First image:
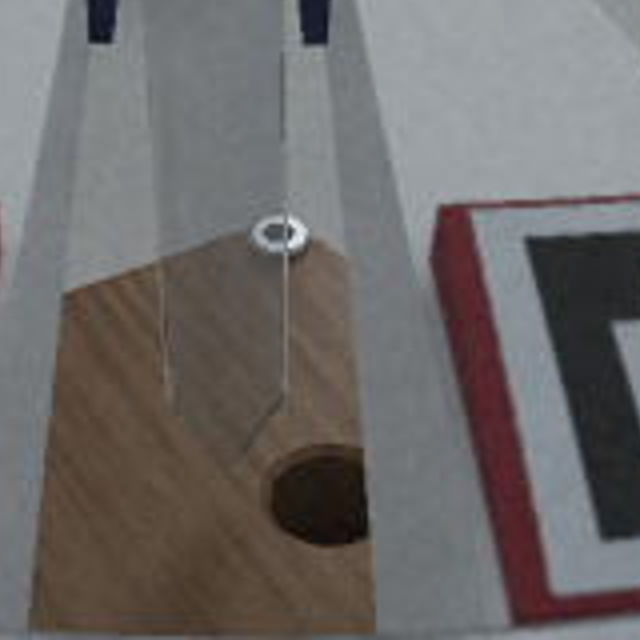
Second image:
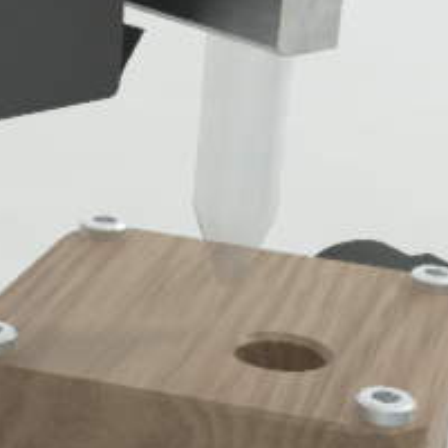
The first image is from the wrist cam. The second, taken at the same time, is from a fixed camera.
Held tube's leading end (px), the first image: (227, 456)
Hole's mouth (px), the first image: (330, 494)
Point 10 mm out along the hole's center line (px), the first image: (336, 427)
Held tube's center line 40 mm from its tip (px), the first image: (217, 100)
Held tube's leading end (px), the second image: (228, 283)
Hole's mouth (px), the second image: (280, 351)
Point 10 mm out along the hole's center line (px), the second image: (288, 273)
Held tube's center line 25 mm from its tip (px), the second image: (247, 79)
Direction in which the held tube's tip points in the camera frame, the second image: [-0.10, 0.90, 0.42]
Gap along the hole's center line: 5.8 mm
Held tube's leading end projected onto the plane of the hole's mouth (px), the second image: (224, 327)
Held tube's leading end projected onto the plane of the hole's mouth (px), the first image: (226, 494)
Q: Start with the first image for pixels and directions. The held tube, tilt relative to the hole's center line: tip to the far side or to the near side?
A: Near side
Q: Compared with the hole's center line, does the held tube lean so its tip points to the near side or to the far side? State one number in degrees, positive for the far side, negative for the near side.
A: -2.0
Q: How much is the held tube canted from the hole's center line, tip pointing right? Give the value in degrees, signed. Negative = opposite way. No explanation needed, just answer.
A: +1.8
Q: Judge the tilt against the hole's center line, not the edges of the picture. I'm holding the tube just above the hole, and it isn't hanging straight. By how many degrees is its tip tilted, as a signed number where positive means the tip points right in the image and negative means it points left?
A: 1.8°
